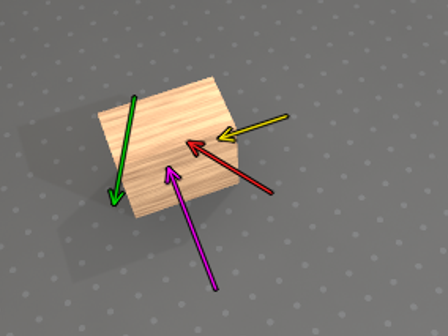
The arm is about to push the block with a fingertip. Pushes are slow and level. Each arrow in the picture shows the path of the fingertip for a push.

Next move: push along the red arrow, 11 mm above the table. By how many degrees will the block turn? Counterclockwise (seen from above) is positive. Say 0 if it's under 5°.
45
